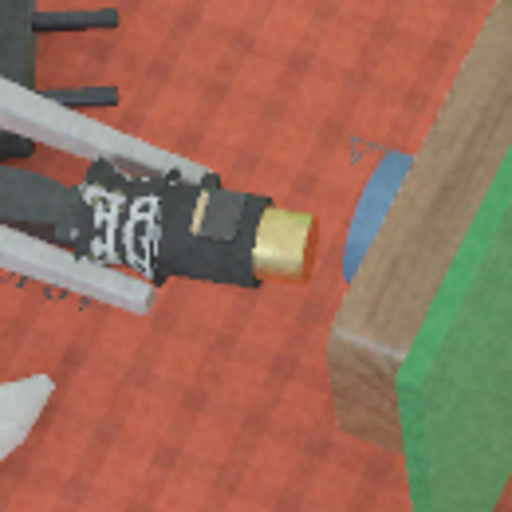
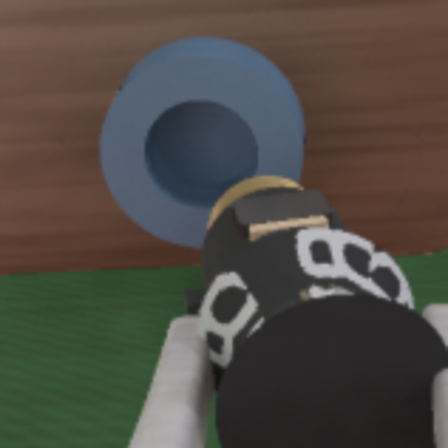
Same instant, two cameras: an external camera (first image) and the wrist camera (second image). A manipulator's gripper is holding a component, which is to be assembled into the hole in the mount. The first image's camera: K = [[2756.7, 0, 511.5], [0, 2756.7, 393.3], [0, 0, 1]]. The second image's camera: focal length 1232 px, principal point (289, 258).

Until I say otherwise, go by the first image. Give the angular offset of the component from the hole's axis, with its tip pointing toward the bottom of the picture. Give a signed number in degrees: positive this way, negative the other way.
-11.4
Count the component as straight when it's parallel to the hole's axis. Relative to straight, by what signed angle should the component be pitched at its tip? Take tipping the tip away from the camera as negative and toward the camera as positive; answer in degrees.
+4.5°
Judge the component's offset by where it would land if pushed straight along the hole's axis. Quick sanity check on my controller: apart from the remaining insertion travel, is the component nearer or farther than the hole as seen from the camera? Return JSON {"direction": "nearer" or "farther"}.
{"direction": "farther"}
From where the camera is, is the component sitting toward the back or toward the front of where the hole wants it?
back
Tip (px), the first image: (310, 250)
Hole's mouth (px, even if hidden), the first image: (372, 217)
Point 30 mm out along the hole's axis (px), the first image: (217, 159)
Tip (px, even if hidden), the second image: (263, 226)
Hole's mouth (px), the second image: (201, 155)
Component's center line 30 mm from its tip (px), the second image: (315, 350)
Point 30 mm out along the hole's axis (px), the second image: (171, 259)
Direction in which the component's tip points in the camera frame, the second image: [-0.18, -0.41, 0.89]
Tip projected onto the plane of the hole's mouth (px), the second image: (266, 197)
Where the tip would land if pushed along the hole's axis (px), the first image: (356, 268)
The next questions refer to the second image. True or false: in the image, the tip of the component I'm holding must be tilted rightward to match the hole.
True
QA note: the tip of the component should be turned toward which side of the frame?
Right
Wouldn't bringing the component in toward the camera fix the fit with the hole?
Yes
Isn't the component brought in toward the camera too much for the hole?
No
